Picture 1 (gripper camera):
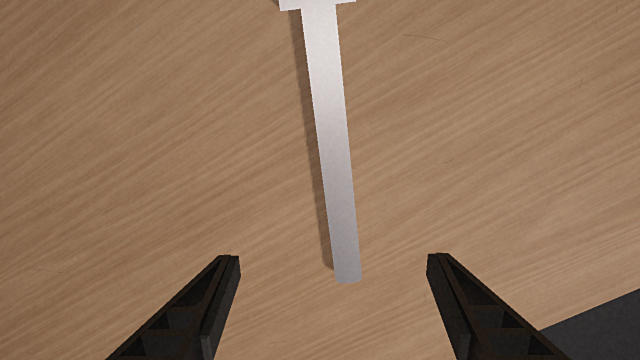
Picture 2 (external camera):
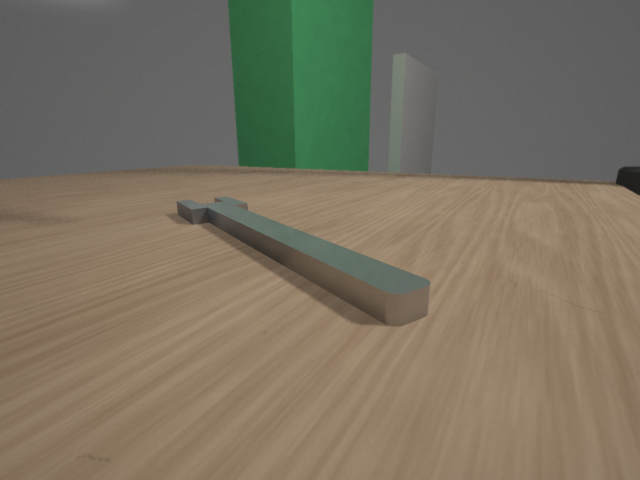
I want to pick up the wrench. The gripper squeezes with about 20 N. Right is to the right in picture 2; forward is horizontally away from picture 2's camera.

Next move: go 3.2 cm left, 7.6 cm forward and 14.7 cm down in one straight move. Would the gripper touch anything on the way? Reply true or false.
true
